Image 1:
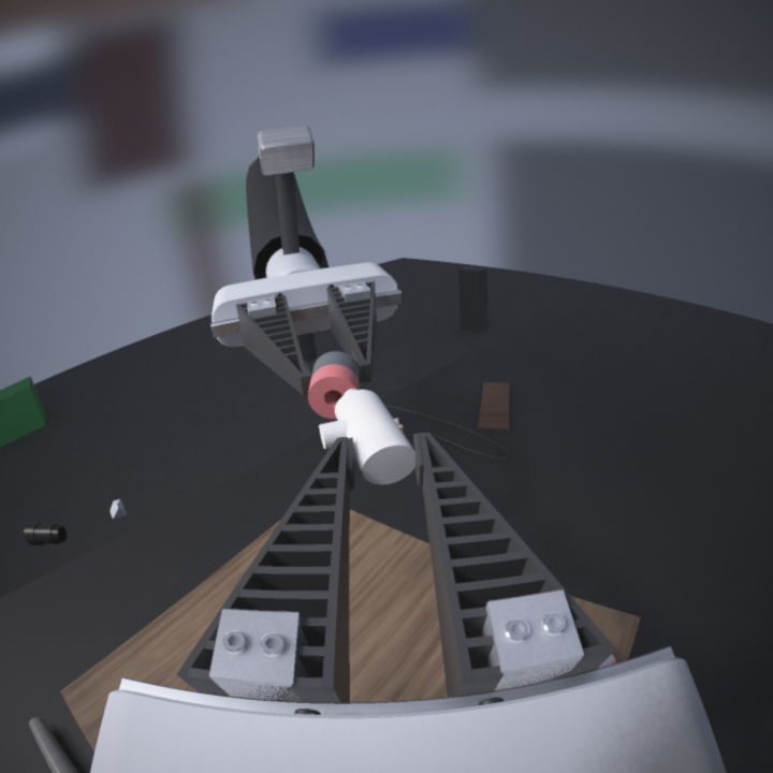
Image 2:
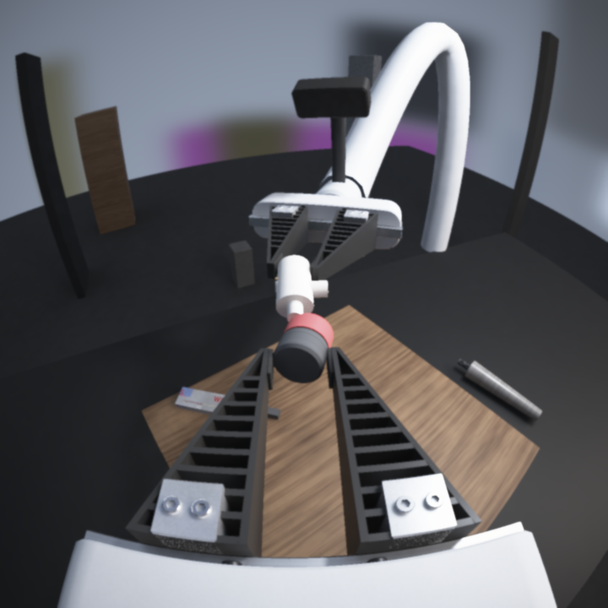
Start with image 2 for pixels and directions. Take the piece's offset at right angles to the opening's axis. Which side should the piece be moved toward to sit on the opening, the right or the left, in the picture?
right
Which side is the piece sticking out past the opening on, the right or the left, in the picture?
left
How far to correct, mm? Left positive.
-9.4 mm
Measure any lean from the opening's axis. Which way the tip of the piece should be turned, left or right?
It should be turned to the left.
